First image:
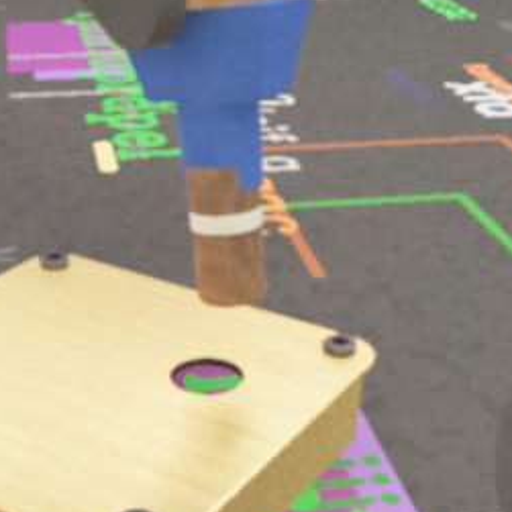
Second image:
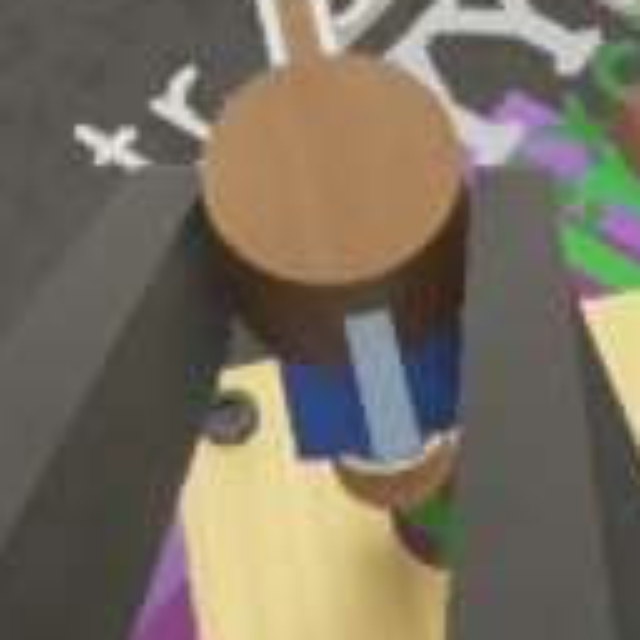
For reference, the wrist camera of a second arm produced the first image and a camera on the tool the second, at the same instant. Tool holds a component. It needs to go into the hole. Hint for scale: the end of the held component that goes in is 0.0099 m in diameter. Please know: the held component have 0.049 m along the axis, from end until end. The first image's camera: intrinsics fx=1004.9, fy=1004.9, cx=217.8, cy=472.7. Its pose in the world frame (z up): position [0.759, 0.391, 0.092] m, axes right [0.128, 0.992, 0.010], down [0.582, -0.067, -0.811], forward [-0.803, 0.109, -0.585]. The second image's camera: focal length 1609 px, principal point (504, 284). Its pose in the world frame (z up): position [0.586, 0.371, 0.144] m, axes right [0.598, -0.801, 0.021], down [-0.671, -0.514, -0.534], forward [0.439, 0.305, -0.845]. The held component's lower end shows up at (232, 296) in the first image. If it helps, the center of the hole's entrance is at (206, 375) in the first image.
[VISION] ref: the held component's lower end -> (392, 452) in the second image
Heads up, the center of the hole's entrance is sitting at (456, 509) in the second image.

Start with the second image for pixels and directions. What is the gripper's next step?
Tilt the component's back end 9° away from the viewer, pivoting on its tip. Shift the component 5.1 mm to the right. Then slide it straight in.

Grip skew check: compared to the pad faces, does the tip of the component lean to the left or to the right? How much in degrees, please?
0°
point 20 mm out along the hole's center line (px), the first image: (207, 249)
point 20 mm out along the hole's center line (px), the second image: (454, 400)
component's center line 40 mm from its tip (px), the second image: (347, 240)
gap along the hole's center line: 11.2 mm
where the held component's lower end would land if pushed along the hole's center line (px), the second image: (397, 510)
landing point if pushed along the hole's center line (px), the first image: (231, 364)

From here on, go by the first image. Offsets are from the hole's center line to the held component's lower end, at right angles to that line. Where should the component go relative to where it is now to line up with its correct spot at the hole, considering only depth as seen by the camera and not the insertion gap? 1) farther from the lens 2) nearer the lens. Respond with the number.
2
